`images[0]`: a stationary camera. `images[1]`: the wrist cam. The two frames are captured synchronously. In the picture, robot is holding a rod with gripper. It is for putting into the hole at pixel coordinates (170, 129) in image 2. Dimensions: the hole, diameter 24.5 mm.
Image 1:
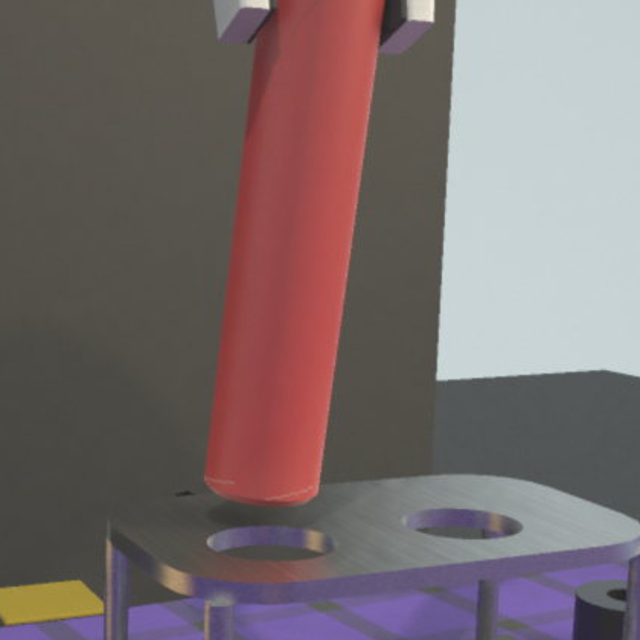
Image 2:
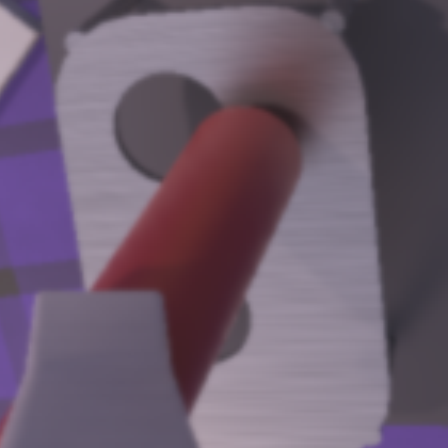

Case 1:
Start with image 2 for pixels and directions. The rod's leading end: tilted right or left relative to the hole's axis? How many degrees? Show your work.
Leading end at [247, 156]
50 mm back along its center line: [181, 274]
If it were straight, that would be at [195, 253]
The difference has a component of 14.4 px left
At about 5.89 px/mm, that's 14.4 / 5.89 = 2.4 mm
Its rear end leans asin(2.4 / 50) = 3° that way, so its leading end points right
Answer: 3° right

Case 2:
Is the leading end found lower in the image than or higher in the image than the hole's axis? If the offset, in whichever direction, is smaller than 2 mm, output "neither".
Lower

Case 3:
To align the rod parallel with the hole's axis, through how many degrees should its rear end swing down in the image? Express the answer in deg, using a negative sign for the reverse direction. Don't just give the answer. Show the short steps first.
Leading end at [247, 156]
50 mm back along its center line: [181, 274]
If it were straight, that would be at [195, 253]
The difference has a component of 23.2 px down in the image
At about 5.48 px/mm, that's 23.2 / 5.48 = 4.2 mm
Its rear end leans asin(4.2 / 50) = 5° that way, so its leading end points up in the image
Answer: -5

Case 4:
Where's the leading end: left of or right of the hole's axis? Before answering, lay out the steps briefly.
Leading end at [247, 156], hole at [170, 129]
Gap along the axis ≈ 5.5 mm
Pushed straight in, it lands at [252, 147]
Its miss has a component of 82.7 px right
Scale that way ≈ 4.81 px/mm
Offset = 82.7 / 4.81 = 17.2 mm
Answer: Right

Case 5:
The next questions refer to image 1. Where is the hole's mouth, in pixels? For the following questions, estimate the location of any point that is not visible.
[272, 542]

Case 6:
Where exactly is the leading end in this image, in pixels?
[260, 492]

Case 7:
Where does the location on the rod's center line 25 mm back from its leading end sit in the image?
[275, 369]

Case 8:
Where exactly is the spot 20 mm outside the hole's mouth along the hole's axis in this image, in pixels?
[275, 438]

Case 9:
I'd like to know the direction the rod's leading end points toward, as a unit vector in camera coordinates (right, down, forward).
[-0.14, 0.97, 0.21]

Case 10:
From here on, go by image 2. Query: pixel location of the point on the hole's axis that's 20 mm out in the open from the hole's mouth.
[146, 161]

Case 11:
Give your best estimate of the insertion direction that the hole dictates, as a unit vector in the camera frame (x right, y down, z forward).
[0.26, -0.35, 0.90]

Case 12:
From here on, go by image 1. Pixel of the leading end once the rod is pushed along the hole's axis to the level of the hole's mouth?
[259, 519]
